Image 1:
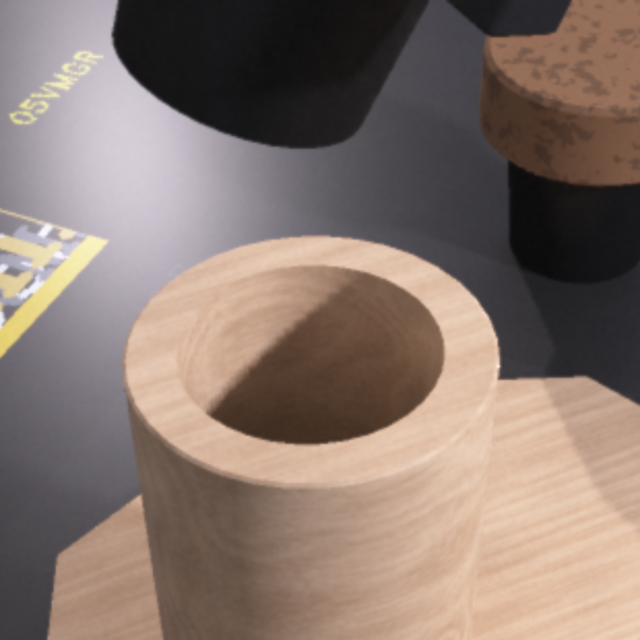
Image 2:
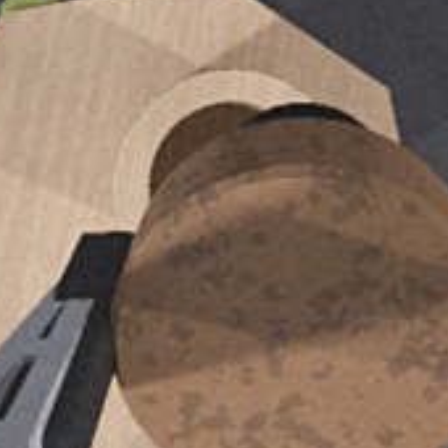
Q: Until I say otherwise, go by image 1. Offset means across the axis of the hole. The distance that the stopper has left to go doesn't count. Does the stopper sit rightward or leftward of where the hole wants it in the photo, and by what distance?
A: Leftward, 6.1 mm
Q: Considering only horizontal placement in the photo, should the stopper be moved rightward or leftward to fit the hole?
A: It should be moved rightward.
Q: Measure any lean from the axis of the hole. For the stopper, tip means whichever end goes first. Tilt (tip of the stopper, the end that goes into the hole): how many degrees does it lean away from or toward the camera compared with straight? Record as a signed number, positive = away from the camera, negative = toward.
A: -3°
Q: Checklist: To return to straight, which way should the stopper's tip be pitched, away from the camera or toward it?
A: The tip should be pitched 3° away from the camera.
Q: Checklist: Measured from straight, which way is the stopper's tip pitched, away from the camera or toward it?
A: The tip is pitched 3° toward the camera.
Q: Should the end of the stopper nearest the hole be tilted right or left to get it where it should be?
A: right
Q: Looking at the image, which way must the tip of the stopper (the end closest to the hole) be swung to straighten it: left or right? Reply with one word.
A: right
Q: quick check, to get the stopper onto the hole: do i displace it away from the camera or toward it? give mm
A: toward the camera, 4.8 mm
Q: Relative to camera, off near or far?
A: Far
